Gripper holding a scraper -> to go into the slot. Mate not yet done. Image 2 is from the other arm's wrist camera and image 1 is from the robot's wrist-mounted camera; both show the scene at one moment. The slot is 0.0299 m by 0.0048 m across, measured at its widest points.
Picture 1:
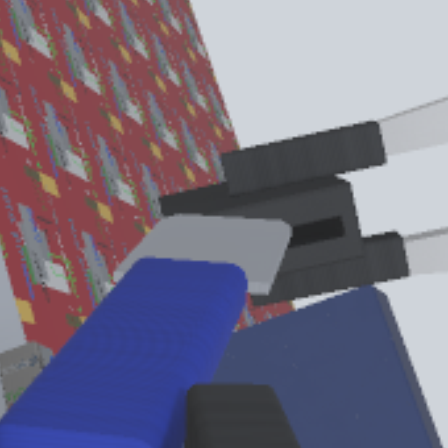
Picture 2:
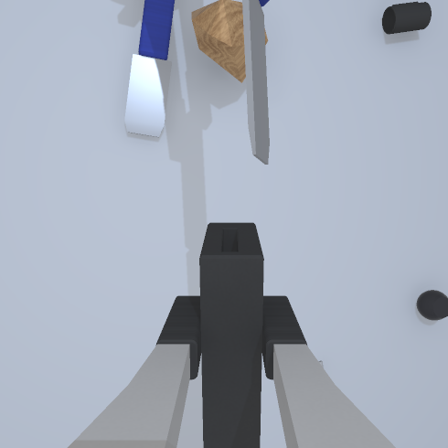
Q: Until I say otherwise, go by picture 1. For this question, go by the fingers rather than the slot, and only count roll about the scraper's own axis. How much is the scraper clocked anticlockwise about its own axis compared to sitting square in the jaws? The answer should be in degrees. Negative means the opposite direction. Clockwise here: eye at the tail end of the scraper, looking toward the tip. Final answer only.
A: 0
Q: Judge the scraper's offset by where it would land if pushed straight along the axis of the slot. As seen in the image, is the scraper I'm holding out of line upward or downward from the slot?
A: upward
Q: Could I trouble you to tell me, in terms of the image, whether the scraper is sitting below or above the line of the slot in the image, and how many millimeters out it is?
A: Above, 7.4 mm
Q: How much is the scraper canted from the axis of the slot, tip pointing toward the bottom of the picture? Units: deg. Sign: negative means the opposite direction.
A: -6
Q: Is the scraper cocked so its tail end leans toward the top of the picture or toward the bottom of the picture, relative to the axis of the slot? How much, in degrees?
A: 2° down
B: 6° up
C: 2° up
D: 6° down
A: D
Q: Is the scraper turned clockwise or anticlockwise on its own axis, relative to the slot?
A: clockwise
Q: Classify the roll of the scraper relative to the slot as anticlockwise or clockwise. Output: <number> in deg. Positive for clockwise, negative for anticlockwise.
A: 14
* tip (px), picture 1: (230,219)
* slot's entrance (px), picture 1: (279,239)
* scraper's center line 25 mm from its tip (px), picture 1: (213,245)
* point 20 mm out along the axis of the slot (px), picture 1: (291,251)
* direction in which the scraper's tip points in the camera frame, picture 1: [0.26, -0.19, 0.95]
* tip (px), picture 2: (260,160)
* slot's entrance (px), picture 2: (229,238)
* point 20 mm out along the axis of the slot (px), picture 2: (229,175)
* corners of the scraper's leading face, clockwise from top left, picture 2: (252,154), (255,154), (268,164), (265,164)
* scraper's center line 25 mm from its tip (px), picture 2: (257,84)
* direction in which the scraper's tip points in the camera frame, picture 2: [0.05, 1.00, 0.03]
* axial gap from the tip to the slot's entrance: 24.0 mm
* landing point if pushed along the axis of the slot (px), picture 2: (259,230)
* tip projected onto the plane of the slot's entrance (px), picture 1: (221,208)
